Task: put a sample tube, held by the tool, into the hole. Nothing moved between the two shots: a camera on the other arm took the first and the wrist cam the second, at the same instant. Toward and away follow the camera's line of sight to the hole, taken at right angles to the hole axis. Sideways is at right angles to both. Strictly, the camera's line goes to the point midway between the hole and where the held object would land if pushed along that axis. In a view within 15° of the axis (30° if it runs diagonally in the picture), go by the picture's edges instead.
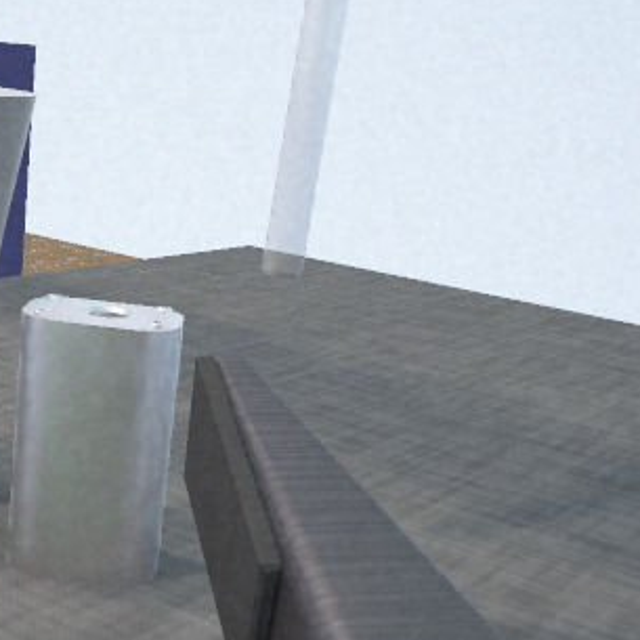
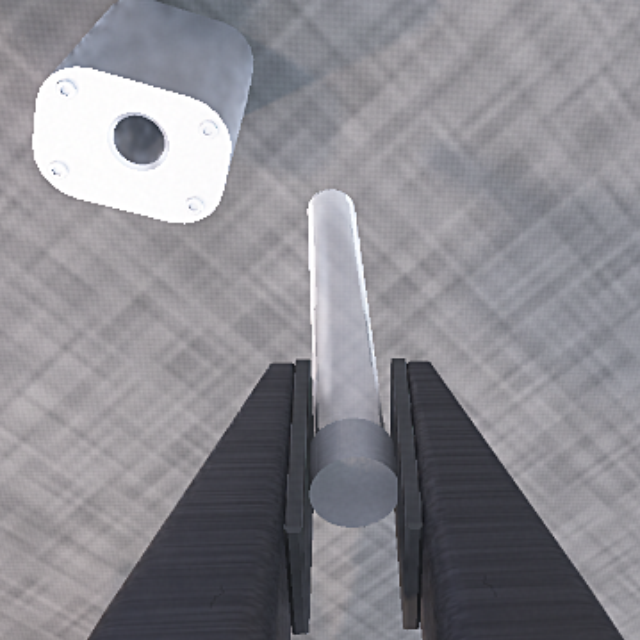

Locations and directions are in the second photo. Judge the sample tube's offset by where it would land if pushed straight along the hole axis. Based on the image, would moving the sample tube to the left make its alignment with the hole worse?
No
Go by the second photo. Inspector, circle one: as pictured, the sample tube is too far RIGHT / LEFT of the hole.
Right
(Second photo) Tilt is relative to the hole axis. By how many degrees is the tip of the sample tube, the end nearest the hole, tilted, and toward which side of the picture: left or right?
2° to the left
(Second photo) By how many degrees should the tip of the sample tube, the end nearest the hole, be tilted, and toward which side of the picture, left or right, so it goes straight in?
2° to the right
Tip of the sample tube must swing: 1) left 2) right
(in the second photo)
2
